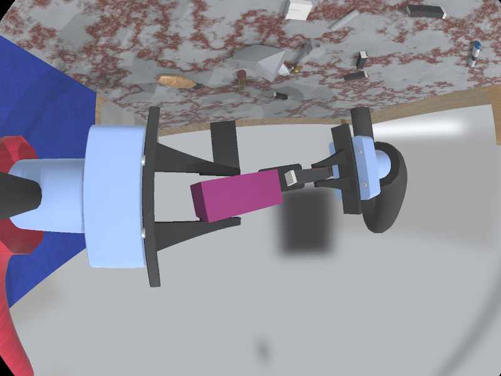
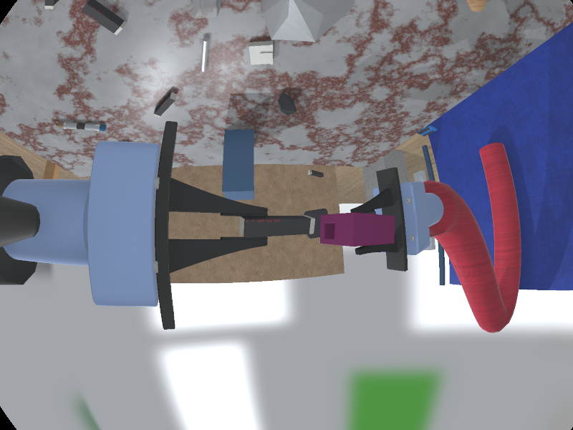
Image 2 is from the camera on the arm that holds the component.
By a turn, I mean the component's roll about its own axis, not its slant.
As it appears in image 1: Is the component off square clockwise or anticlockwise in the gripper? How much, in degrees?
Anticlockwise, 13°

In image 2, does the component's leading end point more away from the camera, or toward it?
Away
